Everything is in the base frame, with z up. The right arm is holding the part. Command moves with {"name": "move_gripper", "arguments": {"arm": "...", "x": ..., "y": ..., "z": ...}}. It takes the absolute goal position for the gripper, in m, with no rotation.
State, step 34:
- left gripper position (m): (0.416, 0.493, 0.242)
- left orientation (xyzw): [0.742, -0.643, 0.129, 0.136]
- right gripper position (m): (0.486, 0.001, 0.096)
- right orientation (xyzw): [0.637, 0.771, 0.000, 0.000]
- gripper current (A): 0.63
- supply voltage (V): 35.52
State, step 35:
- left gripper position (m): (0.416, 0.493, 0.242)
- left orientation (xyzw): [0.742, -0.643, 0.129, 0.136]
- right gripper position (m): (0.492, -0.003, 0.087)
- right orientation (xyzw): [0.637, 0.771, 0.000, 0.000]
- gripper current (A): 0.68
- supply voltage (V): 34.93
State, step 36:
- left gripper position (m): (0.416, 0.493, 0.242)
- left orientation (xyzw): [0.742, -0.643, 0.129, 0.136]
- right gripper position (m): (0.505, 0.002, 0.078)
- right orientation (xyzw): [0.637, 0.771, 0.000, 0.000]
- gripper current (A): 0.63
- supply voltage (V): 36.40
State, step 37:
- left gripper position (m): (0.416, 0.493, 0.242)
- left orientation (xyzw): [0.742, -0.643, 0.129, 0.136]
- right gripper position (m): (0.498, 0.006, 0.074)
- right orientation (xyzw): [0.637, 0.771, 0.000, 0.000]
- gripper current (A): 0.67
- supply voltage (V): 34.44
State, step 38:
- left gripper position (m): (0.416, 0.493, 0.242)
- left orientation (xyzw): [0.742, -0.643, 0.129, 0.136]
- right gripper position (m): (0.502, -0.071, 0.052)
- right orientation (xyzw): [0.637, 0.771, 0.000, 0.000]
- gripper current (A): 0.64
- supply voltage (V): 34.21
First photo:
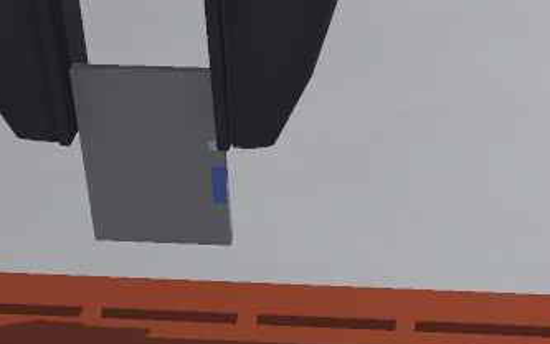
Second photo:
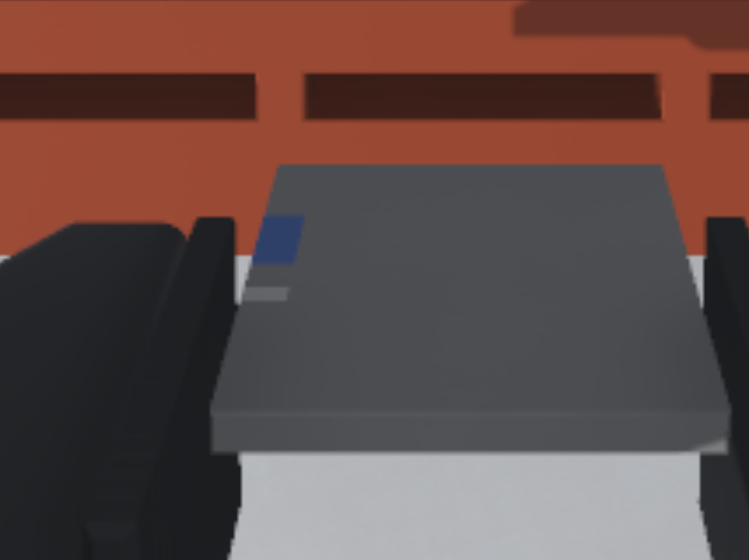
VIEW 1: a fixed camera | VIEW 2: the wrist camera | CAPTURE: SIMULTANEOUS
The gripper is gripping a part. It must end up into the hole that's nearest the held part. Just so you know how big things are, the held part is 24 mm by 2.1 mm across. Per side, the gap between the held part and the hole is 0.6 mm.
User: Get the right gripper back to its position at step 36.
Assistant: {"name": "move_gripper", "arguments": {"arm": "right", "x": 0.505, "y": 0.002, "z": 0.078}}
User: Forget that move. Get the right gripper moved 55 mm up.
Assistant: {"name": "move_gripper", "arguments": {"arm": "right", "x": 0.502, "y": -0.071, "z": 0.107}}
